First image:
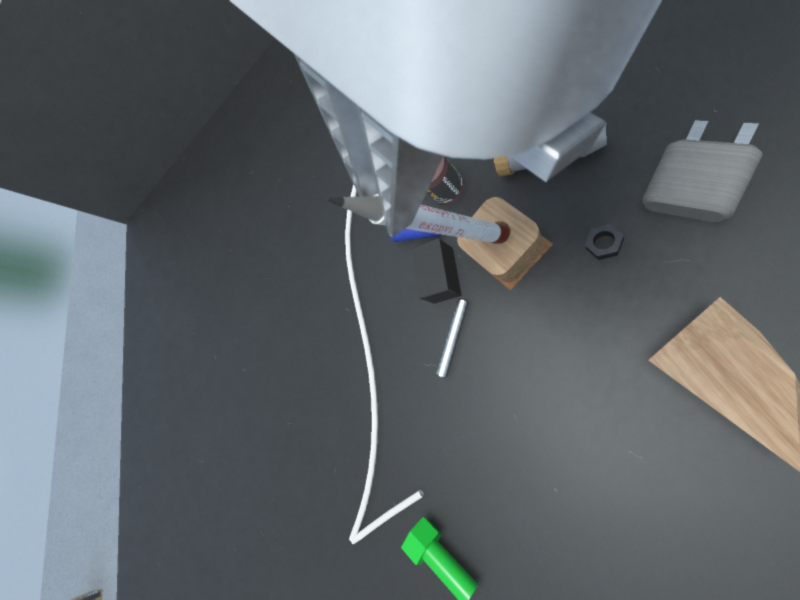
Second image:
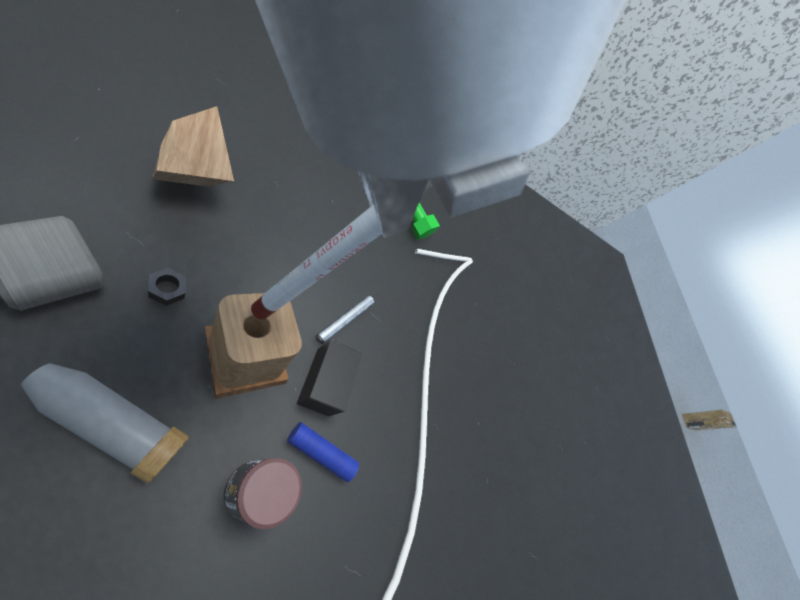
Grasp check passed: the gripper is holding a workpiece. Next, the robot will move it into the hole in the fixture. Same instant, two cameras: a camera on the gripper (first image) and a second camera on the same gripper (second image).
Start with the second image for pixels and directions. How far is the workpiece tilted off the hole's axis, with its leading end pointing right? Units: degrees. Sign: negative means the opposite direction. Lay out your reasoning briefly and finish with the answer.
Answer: Leading end at (259, 311)
50 mm back along its center line: (310, 271)
If it were straight, that would be at (283, 259)
The difference has a component of 30.0 px right
At about 2.17 px/mm, that's 30.0 / 2.17 = 13.8 mm
Its back end leans asin(13.8 / 50) = 16° that way, so its leading end points left
=> -16
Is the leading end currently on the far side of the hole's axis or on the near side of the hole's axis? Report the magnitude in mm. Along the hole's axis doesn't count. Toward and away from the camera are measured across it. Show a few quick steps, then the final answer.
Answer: The second image: leading end at (259, 311), hole at (257, 325)
The first image: leading end at (501, 234), hole at (498, 232)
Let g be the gap along the axis, d the offset away from the second image's camera, and s the offset to the right in the second image
s ≈ -2.4 mm
In the second image it looks 8.2 mm out along the axis: 0.49 g + 0.87 d + 0.01 s = 8.2
In the first image it looks -2.3 mm out along the axis: 0.32 g - 0.89 d + 0.33 s = -2.3
Solving: g = 8.4 mm, d = 4.7 mm
=> Far side, 4.7 mm
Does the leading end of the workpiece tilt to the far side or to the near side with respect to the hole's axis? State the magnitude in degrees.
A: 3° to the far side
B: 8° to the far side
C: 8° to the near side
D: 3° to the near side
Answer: D
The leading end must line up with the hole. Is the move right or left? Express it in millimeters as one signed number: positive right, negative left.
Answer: 2.4
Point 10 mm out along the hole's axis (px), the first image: (495, 228)
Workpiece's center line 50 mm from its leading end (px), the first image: (458, 225)
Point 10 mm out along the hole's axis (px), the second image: (261, 317)
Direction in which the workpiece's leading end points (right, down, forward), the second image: [-0.73, 0.41, 0.54]
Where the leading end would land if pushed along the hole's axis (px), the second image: (256, 317)
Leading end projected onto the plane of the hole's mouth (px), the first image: (503, 237)
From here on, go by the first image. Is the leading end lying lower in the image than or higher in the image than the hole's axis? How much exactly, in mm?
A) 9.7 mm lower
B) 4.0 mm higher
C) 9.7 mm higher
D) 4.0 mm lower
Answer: D
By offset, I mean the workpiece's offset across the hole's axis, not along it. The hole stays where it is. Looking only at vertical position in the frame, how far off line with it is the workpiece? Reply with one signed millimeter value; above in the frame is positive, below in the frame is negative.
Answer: -4.0 mm
